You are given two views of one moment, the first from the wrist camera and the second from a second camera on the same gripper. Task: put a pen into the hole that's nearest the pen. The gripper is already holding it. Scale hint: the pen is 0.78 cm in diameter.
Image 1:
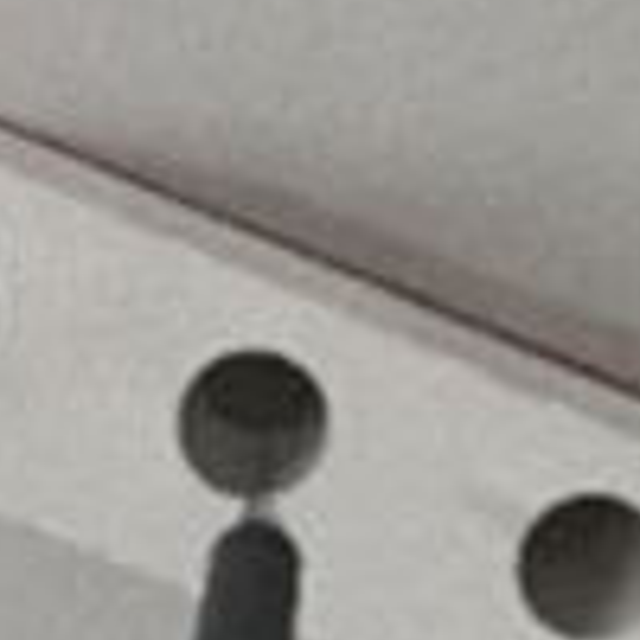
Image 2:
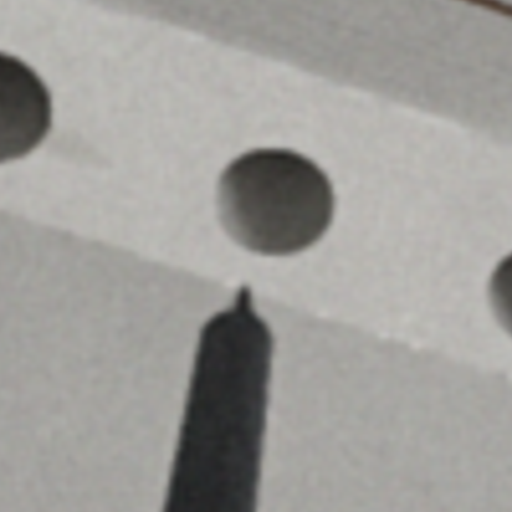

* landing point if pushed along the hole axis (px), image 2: x=258, y=192
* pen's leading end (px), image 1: x=267, y=482
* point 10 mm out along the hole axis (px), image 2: x=268, y=242
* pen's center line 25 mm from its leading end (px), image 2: x=231, y=371

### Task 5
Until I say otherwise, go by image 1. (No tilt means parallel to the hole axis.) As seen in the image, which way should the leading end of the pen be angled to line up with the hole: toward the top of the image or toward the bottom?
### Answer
bottom

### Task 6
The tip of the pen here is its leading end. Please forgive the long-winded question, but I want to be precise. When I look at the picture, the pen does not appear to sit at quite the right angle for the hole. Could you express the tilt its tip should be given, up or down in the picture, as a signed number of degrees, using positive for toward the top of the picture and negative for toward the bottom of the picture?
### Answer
-11°
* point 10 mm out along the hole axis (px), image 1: x=250, y=442
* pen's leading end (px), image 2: x=245, y=287
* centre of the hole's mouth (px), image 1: x=253, y=425
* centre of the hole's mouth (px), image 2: x=273, y=202
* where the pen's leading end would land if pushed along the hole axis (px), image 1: x=271, y=439
